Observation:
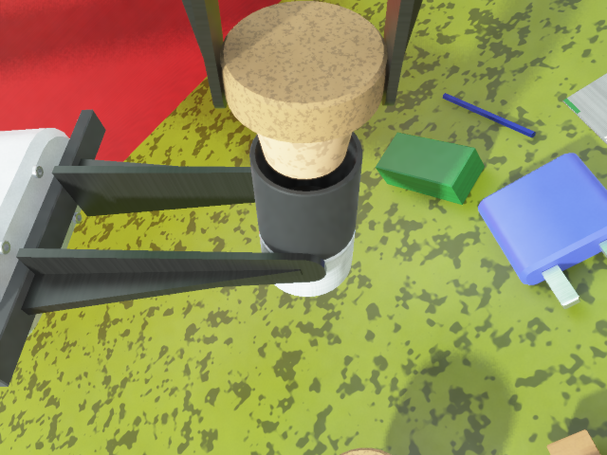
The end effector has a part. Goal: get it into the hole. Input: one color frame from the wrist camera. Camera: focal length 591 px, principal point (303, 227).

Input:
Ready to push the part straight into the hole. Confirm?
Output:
Yes. It's lined up and straight, so guide it straight in.
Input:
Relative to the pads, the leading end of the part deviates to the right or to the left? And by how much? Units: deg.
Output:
0°
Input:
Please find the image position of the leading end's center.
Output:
(304, 147)
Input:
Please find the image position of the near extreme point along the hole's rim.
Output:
(306, 191)
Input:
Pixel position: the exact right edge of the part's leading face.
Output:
(346, 146)
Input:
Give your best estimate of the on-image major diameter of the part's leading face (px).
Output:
83
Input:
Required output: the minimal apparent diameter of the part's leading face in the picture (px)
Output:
60
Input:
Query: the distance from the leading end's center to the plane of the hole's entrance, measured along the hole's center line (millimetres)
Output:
2.3
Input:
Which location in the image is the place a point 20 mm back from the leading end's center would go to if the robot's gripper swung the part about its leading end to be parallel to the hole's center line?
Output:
(304, 95)
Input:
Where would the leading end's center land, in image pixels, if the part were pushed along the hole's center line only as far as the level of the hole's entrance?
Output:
(305, 152)
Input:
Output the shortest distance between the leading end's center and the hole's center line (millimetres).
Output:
0.5
